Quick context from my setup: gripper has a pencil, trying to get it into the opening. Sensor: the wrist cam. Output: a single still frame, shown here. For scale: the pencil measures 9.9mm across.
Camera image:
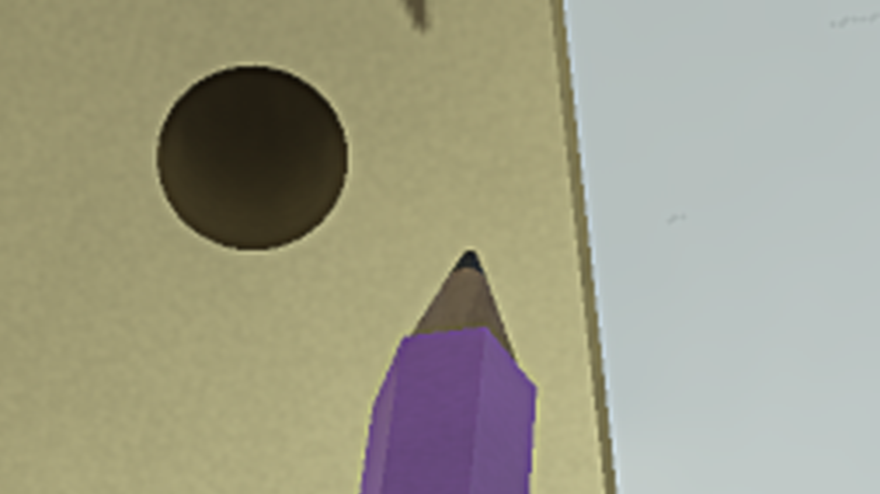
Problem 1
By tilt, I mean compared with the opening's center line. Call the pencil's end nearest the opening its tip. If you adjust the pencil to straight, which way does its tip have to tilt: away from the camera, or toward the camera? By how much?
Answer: Away from the camera, 5 degrees
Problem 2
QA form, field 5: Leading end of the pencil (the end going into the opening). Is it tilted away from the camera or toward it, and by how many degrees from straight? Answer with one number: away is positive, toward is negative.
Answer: -5°
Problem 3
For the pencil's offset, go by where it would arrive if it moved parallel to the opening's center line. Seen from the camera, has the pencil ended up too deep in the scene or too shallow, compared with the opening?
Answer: Too deep
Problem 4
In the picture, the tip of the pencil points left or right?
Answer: right
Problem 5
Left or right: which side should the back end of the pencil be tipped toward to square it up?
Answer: Right
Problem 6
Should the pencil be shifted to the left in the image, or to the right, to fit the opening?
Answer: It should be shifted to the left.
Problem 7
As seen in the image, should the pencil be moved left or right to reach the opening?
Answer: Left
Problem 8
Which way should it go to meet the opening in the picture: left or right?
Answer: Left
